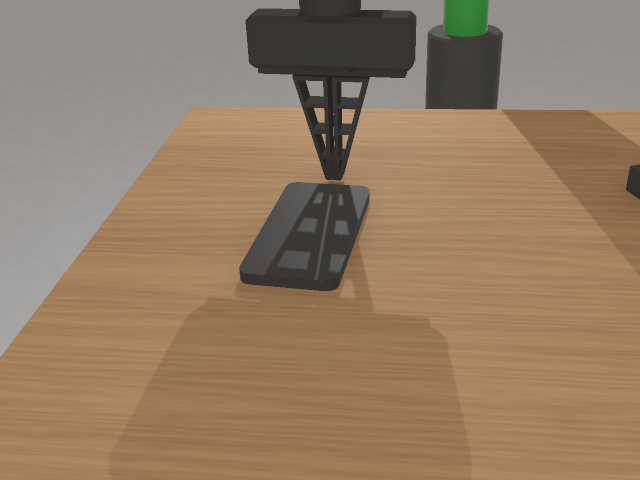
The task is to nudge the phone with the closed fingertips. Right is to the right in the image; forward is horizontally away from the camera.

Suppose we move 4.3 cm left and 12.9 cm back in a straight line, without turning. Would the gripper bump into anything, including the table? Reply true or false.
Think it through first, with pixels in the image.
Path of the gripper's tip: (335, 176) to (273, 260)
Height above the table: 0.4 cm to 0.4 cm
After 1.6 cm, a finger hits the phone at (333, 184).
Answer: true
